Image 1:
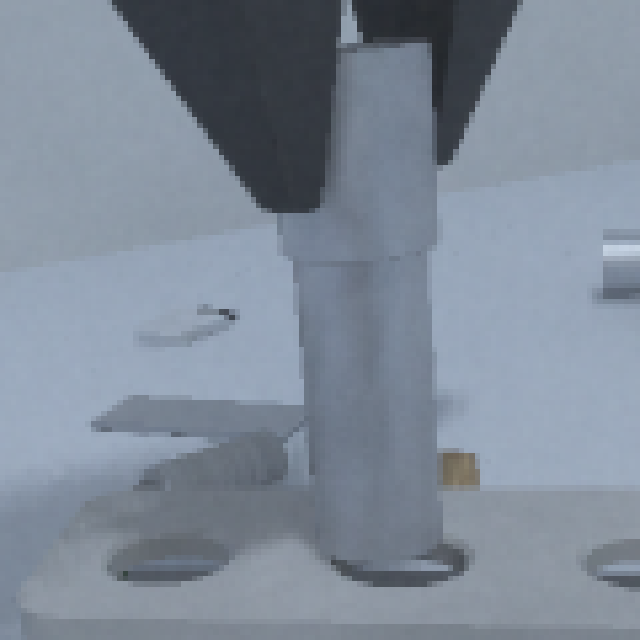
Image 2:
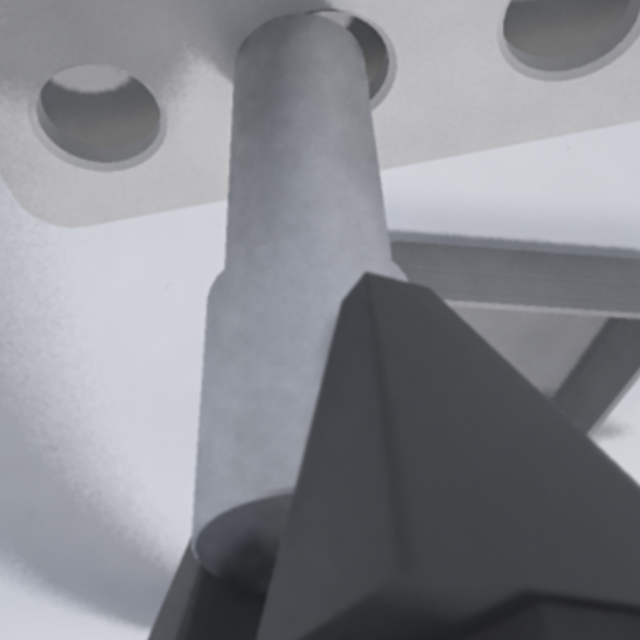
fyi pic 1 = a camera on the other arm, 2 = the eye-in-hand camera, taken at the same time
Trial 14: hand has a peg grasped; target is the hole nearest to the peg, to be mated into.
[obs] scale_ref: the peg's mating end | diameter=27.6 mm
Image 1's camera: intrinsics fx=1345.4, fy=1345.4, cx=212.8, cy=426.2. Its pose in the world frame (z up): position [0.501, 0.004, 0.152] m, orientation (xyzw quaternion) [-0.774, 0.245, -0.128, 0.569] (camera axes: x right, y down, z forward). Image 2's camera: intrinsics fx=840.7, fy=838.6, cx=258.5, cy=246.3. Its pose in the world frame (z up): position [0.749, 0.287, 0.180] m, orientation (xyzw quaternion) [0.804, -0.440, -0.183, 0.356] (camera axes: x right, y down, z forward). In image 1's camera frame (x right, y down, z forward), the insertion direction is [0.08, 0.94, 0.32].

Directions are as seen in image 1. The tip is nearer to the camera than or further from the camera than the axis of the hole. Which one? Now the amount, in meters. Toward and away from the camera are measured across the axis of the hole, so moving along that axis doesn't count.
Further, 0.004 m

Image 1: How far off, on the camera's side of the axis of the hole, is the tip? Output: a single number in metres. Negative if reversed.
-0.004

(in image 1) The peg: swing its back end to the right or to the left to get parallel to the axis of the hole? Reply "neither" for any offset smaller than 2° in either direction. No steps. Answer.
neither

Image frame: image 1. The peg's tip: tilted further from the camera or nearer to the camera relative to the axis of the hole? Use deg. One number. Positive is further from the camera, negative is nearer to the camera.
-1

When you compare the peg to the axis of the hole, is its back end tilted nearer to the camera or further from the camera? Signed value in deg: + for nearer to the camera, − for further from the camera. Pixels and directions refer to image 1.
-1
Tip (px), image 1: x=379, y=537
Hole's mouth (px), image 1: x=401, y=556
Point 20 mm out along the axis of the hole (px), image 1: x=398, y=470
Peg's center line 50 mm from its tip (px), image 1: x=364, y=315
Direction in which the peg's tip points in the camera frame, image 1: [0.10, 0.95, 0.30]
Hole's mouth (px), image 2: x=324, y=72
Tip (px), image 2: x=299, y=71
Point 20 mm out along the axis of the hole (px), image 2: x=332, y=131
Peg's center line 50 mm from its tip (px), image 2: x=306, y=241
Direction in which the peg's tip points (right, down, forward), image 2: [0.01, -0.73, 0.69]
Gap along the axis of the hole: 0.003 m
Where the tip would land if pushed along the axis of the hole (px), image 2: x=298, y=63
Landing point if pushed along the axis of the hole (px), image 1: x=379, y=549
